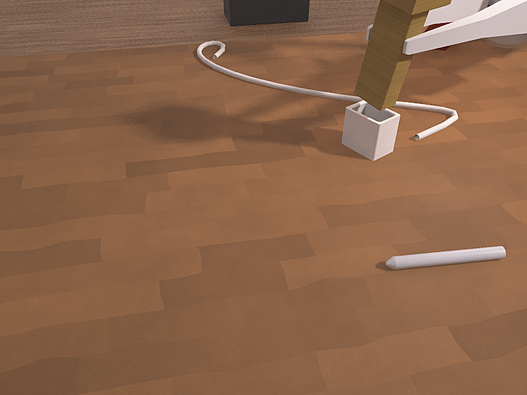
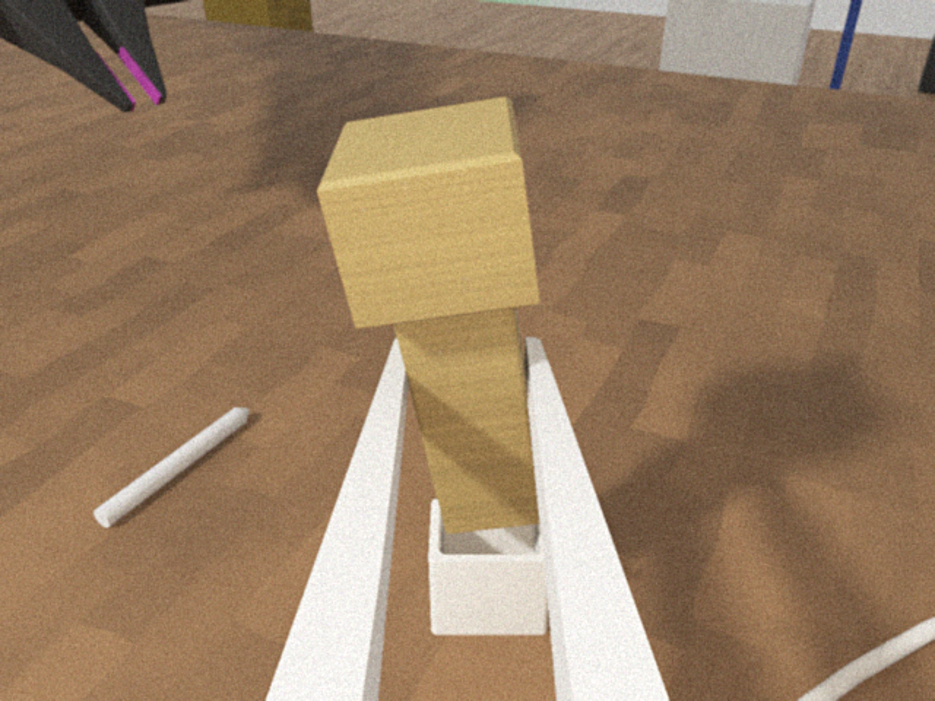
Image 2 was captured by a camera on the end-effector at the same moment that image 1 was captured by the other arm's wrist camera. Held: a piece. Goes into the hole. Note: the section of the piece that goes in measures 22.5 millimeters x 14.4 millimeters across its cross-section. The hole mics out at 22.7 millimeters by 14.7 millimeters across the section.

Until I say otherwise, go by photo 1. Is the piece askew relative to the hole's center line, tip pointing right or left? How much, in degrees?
Left, 7 deg

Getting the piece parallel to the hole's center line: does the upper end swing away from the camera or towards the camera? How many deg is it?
Away, 5 deg

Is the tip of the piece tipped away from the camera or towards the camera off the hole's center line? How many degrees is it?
Away, 5 deg

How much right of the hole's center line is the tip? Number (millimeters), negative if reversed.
0

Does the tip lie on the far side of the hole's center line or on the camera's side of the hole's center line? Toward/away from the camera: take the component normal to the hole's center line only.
Far side
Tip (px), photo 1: (374, 99)
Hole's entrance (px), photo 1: (372, 111)
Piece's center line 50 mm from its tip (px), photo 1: (399, 19)
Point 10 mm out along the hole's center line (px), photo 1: (375, 96)
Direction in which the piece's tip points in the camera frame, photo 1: [-0.10, 0.70, 0.70]
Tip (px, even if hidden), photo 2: (494, 508)
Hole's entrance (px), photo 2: (490, 528)
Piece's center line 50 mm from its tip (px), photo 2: (458, 323)
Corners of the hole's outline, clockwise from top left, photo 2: (442, 506), (536, 506), (541, 552), (440, 553)
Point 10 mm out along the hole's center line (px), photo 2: (490, 497)
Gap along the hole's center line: 7 mm
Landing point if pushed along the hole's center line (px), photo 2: (494, 530)
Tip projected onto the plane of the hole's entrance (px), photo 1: (372, 110)
